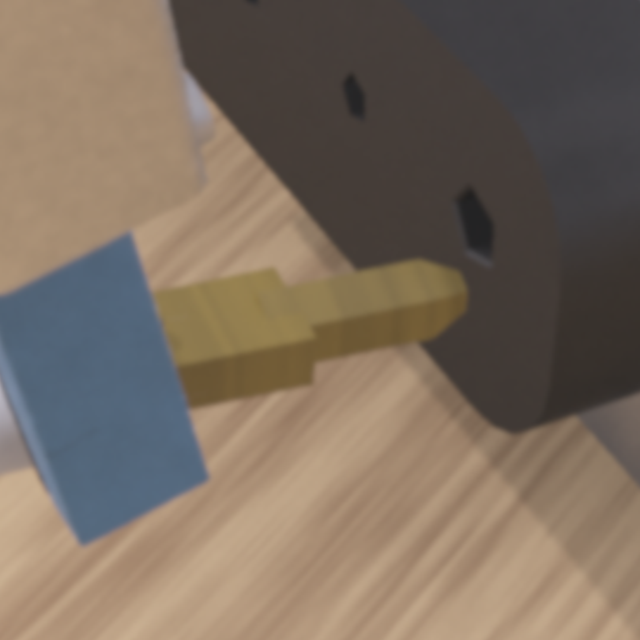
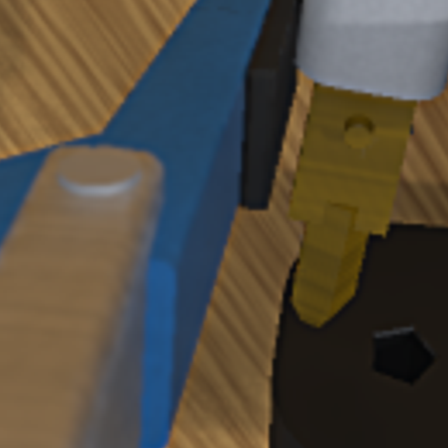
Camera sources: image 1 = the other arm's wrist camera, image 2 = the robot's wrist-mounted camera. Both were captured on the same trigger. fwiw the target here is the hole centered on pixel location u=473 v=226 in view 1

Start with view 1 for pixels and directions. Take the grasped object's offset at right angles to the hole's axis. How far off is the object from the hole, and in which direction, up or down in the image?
5.0 mm down
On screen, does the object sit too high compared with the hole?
No
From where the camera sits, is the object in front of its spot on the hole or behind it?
in front
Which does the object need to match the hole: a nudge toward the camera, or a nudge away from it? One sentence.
It needs a nudge away from the camera.
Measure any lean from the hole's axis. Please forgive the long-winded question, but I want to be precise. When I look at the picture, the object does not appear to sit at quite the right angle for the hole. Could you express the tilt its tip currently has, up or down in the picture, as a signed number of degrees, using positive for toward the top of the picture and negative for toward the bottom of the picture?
-5.5°
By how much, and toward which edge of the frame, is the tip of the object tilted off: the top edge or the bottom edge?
5.5° toward the bottom edge
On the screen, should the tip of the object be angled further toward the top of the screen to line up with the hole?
Yes
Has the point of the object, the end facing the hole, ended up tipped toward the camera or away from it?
Toward the camera
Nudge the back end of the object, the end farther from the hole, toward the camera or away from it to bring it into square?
Toward the camera
